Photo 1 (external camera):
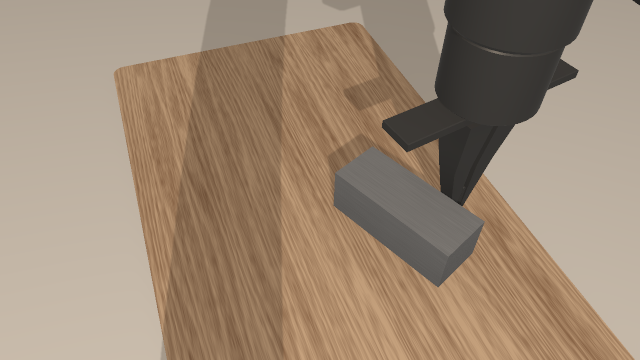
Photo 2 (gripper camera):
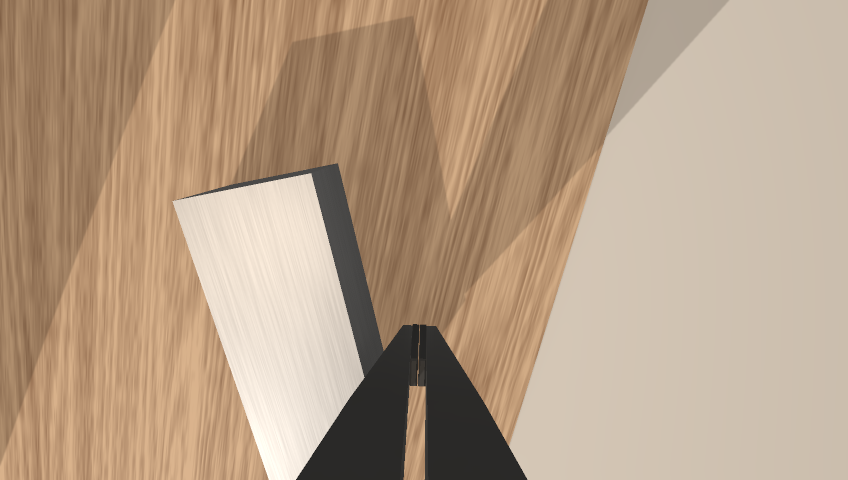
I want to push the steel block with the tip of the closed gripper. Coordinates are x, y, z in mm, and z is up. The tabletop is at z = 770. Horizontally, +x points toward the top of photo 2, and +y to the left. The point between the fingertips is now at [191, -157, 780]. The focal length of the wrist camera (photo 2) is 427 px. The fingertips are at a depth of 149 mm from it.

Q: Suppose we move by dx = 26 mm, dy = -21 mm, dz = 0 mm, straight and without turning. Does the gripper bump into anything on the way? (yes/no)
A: no
